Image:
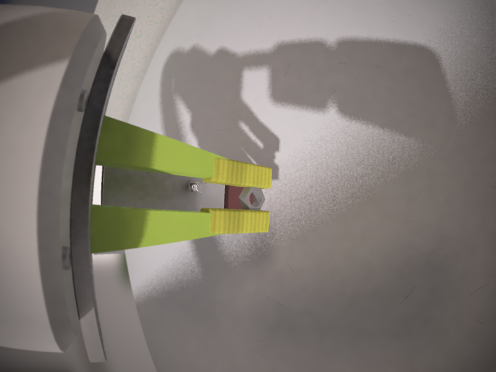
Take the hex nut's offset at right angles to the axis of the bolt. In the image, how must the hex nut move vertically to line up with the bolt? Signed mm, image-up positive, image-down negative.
+2.7 mm
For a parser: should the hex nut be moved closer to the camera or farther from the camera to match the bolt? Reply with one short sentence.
It should be moved closer to the camera.
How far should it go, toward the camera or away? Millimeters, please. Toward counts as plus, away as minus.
+7.2 mm
